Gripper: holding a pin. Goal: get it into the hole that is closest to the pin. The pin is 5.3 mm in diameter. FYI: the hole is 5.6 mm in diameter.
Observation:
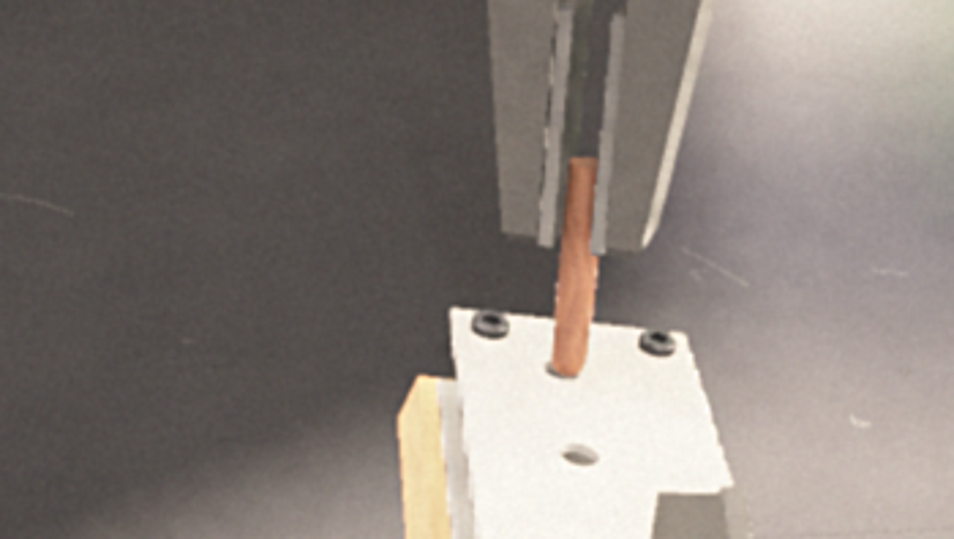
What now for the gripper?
Swing the pin's back end 6.7° to the right and 8.7° toward the viewer, pivoting on its tip. Move the pin 1.0 mm to the left and 1.4 mm away from the viewer. Then push it straight in.
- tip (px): [567, 374]
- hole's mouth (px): [561, 369]
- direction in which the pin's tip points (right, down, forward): [-0.08, 0.91, 0.41]

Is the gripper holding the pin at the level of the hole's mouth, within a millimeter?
yes
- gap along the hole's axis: 0.3 mm
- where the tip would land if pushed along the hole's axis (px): [567, 376]
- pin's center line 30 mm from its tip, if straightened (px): [609, 191]
